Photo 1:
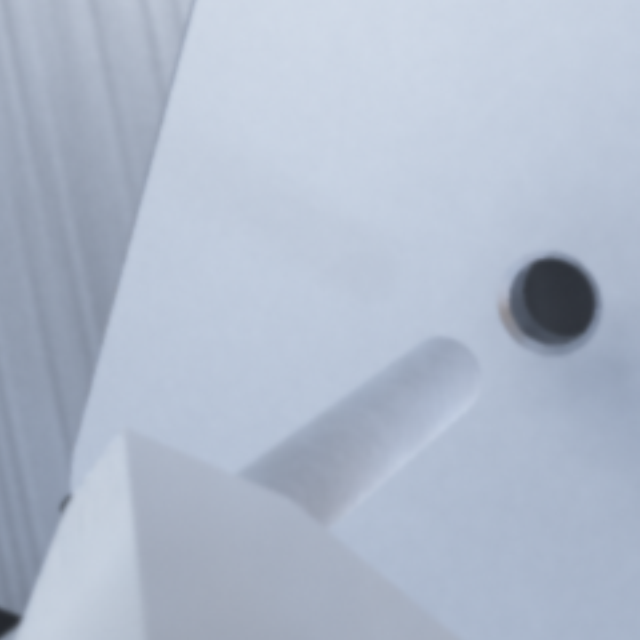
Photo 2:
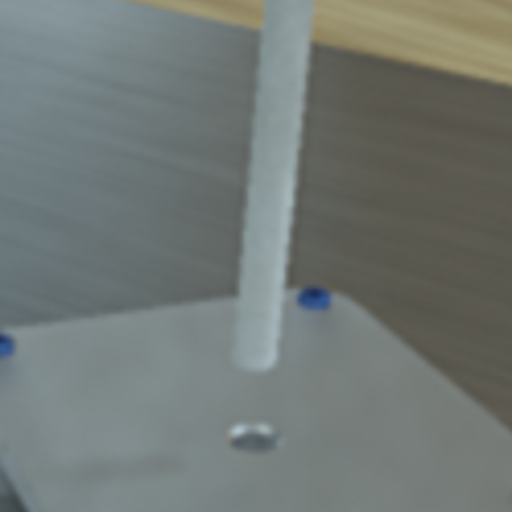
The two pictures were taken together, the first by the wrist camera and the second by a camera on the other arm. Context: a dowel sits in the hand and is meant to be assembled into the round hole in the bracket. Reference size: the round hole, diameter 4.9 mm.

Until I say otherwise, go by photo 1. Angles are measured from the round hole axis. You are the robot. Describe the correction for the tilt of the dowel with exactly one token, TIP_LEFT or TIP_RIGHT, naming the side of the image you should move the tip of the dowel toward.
TIP_RIGHT
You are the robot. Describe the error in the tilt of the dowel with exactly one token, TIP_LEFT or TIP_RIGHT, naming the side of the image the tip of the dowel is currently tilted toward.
TIP_LEFT
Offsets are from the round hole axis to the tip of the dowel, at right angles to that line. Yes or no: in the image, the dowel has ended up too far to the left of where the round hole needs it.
Yes
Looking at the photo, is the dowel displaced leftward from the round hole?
Yes
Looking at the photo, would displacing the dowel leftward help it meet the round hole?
No
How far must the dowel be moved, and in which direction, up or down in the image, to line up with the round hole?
2.1 mm up
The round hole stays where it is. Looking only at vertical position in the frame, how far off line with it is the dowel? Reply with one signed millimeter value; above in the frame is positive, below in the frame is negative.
-2.1 mm
